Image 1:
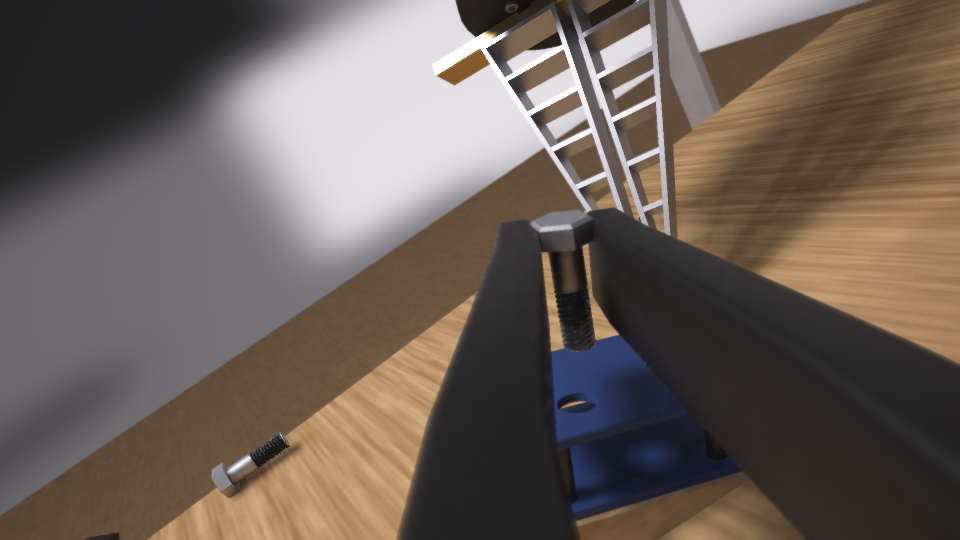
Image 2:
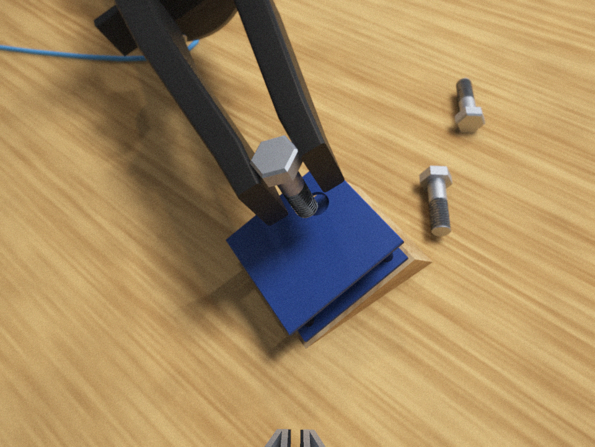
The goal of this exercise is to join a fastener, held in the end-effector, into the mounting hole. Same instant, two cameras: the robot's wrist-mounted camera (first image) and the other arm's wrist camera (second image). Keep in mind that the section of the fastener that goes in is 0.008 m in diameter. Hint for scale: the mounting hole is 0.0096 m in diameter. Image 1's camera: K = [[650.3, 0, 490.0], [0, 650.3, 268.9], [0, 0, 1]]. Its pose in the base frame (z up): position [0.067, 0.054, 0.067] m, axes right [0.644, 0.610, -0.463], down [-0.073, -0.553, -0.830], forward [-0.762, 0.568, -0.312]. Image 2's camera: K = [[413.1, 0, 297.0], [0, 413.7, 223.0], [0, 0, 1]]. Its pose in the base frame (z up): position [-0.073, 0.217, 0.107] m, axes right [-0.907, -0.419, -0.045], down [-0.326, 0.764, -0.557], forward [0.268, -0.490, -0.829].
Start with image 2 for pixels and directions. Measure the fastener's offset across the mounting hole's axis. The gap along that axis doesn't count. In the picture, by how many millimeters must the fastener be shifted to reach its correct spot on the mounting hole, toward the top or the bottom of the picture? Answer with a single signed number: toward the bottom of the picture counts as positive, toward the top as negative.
-7 mm
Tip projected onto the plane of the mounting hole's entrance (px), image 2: [316, 221]
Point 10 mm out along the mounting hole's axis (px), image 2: [308, 191]
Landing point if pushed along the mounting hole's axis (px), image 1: [585, 388]
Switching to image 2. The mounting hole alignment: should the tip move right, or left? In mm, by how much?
0 mm
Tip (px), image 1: [579, 344]
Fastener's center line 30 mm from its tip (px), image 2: [274, 157]
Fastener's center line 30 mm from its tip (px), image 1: [561, 224]
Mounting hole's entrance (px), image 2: [316, 203]
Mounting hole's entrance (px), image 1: [577, 402]
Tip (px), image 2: [306, 208]
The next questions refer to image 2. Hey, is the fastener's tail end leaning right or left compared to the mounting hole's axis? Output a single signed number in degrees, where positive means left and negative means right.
0
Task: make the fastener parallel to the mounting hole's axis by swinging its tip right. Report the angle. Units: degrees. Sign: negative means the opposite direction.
0
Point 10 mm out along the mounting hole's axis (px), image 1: [571, 363]
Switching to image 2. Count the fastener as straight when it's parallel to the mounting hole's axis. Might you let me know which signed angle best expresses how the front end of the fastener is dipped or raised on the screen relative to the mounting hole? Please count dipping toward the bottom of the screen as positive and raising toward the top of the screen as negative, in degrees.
+4°
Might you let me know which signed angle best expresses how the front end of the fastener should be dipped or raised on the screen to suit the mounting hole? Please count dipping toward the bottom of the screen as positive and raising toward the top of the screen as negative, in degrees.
-4°
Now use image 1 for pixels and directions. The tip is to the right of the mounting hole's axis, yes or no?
Yes
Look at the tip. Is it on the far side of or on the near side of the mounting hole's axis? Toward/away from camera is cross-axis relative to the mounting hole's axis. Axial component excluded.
Far side
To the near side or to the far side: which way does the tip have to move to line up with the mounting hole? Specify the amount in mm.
Near side, 7 mm
